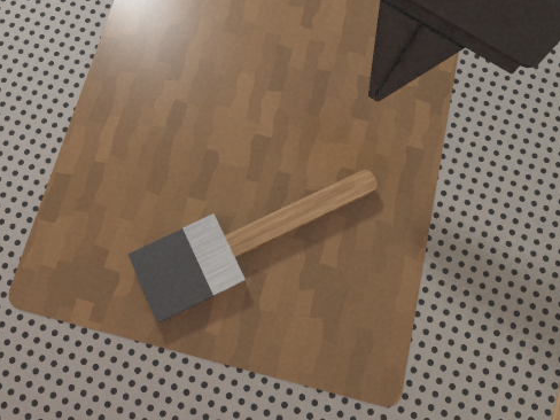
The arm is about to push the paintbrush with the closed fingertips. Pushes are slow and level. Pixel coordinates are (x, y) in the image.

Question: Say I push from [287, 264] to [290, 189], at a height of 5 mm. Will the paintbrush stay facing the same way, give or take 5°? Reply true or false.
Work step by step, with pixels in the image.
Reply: In the image, it goes mostly up.
The center of mass is at [232, 246].
The push's line passes right of the center of mass.
Pushing up, right of the center of mass, turns it counterclockwise.
Answer: false
